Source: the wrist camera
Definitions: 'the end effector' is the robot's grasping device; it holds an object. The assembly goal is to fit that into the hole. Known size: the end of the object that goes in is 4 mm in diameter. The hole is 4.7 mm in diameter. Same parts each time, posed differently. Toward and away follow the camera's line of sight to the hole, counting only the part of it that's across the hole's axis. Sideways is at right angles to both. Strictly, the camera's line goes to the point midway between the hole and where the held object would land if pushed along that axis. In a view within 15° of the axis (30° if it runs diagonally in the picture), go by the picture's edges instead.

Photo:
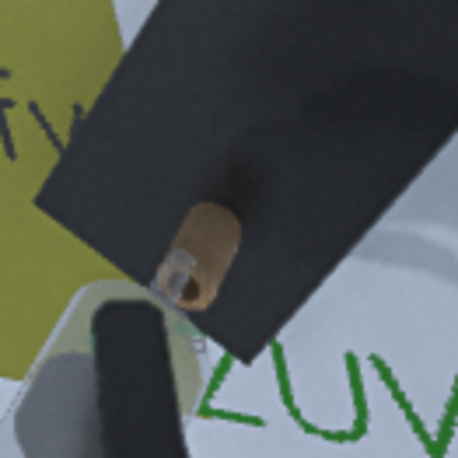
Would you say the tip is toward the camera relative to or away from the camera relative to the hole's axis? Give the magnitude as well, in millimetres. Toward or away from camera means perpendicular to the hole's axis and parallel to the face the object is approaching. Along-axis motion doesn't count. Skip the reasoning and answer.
toward, 7.2 mm
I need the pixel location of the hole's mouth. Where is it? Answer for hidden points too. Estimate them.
[183, 286]

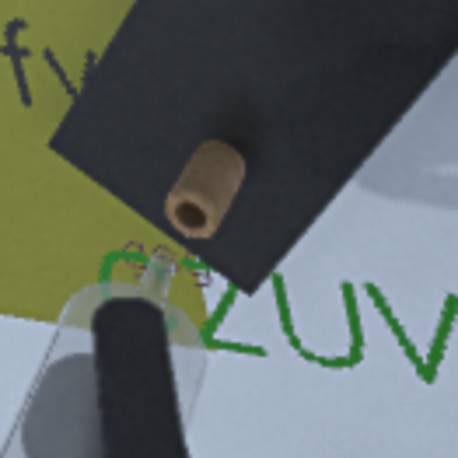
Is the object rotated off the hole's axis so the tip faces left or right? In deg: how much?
left, 6 degrees
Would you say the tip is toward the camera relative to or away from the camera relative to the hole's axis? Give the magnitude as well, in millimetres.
toward, 4.9 mm
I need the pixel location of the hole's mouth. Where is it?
[190, 215]

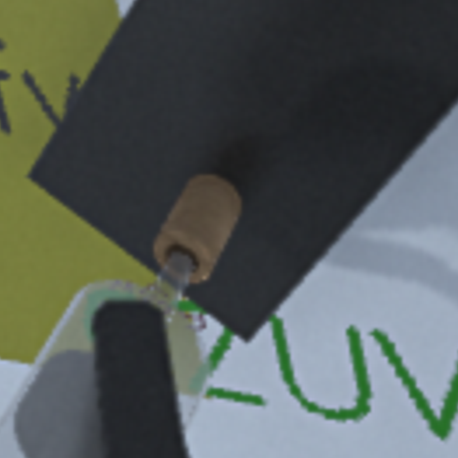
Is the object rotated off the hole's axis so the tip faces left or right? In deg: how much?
0 degrees
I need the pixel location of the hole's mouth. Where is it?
[181, 259]

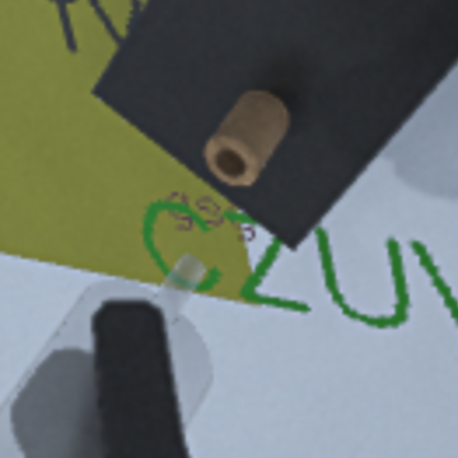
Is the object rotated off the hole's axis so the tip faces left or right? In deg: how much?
0 degrees
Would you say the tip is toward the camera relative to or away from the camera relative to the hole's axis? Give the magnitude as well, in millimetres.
away, 0.9 mm
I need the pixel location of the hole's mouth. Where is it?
[230, 163]

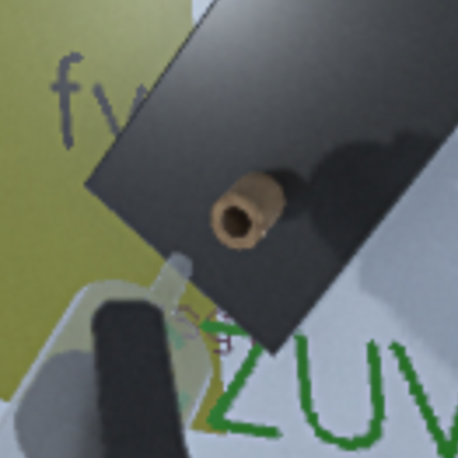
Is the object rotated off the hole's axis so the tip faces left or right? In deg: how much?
right, 3 degrees
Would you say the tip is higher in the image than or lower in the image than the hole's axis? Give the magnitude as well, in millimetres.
higher, 2.1 mm
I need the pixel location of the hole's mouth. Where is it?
[236, 222]

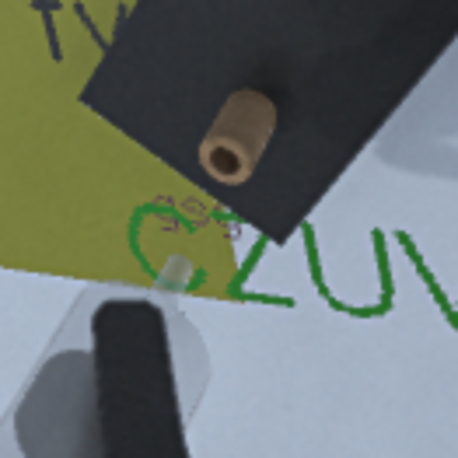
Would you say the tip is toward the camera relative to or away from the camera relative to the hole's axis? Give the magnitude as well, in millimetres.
away, 0.3 mm
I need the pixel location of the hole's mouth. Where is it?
[224, 161]

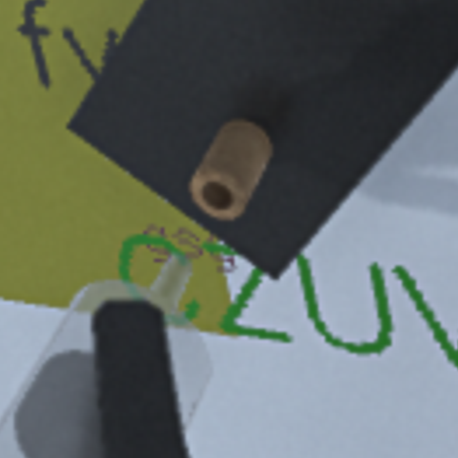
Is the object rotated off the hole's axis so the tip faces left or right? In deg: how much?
0 degrees
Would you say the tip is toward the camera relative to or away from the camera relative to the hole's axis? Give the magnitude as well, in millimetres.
0.0 mm
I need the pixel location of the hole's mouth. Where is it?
[217, 196]

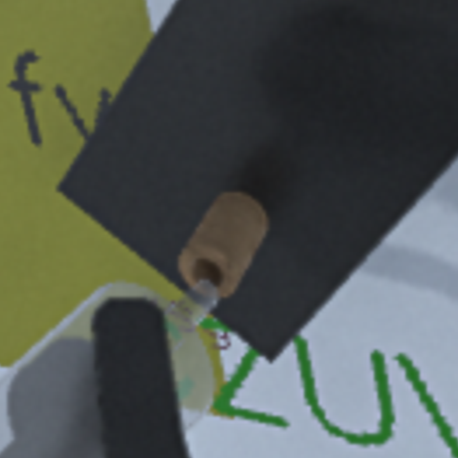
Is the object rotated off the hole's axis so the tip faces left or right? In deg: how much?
right, 9 degrees
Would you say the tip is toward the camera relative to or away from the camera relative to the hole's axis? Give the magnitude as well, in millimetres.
toward, 0.9 mm
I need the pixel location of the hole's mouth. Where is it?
[206, 273]
